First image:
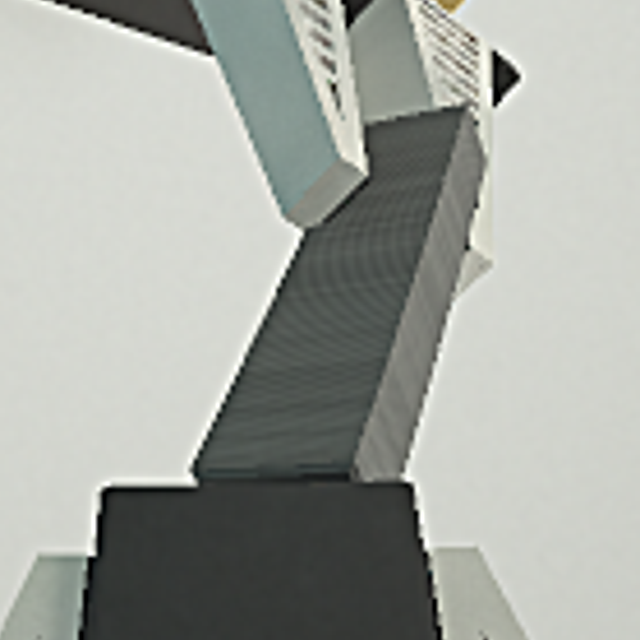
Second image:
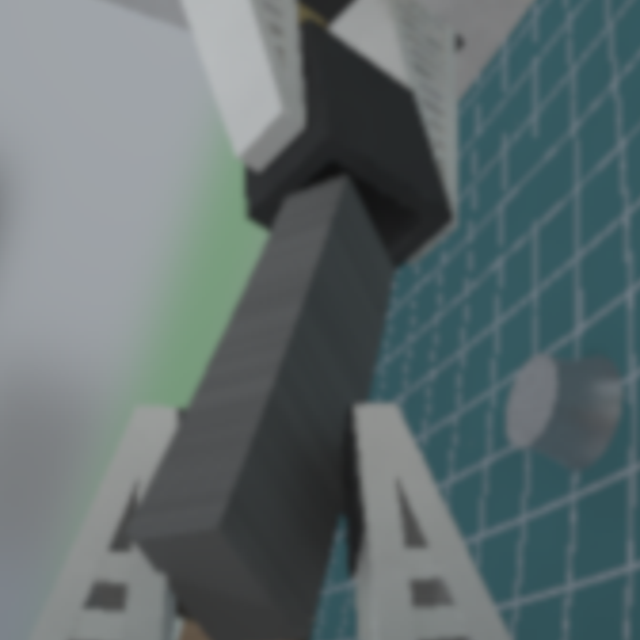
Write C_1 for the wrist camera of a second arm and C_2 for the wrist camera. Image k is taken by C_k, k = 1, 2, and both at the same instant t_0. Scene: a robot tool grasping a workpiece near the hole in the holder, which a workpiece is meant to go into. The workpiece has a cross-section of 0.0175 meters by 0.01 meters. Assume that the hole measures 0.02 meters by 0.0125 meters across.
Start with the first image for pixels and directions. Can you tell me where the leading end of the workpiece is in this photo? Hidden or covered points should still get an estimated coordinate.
(284, 507)
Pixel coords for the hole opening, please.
(256, 550)
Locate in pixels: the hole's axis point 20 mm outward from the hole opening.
(252, 400)
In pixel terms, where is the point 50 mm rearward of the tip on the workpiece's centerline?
(393, 220)
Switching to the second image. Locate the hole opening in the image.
(352, 218)
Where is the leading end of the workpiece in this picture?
(342, 233)
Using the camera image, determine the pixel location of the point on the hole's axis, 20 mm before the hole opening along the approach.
(368, 309)
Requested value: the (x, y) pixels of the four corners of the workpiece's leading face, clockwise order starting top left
(292, 197), (345, 178), (390, 267), (338, 284)
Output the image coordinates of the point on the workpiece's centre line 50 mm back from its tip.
(267, 454)
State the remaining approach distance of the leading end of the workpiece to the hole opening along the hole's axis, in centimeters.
0.53 cm
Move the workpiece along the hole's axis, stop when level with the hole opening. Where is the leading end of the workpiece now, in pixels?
(338, 210)
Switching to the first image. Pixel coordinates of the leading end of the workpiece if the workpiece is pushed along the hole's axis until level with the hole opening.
(287, 550)
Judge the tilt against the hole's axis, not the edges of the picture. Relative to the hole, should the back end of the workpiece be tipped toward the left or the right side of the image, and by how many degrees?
Toward the left side, 19 degrees
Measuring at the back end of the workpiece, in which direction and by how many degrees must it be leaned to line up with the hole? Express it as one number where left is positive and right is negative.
+19°
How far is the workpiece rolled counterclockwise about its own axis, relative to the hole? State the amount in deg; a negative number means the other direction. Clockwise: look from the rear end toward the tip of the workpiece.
-22
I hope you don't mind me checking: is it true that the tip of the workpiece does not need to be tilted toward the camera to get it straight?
Yes
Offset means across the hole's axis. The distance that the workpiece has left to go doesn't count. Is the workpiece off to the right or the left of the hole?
It's off to the right.
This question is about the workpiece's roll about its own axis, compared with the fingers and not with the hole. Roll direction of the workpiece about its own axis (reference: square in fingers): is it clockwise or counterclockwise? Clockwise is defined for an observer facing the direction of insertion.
Counterclockwise
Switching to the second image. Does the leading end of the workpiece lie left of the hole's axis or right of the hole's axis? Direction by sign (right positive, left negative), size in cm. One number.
-0.18
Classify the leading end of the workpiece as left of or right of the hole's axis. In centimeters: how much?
Left, 0.18 cm
